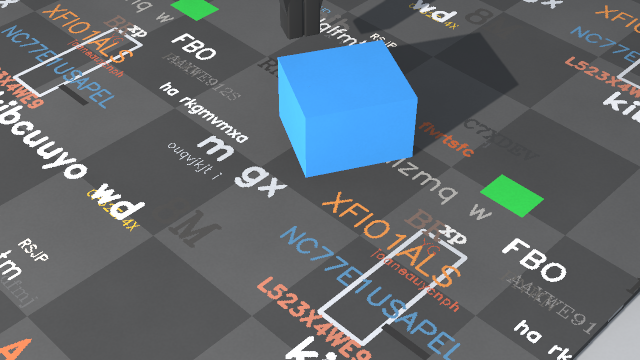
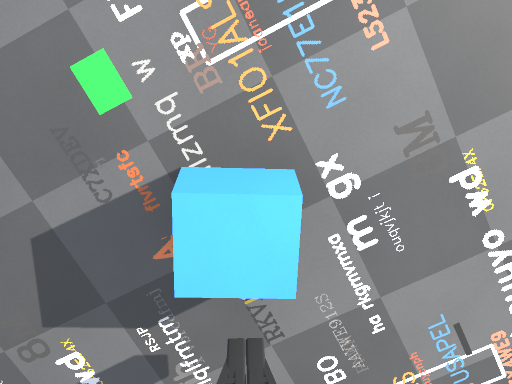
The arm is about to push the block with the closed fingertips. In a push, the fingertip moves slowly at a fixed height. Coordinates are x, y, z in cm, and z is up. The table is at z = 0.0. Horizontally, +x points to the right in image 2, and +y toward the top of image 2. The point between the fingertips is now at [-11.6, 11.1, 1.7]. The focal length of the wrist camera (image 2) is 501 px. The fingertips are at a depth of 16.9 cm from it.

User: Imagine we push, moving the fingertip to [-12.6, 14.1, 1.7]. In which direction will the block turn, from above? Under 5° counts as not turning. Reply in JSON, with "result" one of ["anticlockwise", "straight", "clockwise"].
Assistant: {"result": "clockwise"}

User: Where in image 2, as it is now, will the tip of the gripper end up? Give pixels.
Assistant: [213, 271]

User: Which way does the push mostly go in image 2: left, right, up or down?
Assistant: up

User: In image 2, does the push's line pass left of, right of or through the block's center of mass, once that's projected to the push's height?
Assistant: Left of it
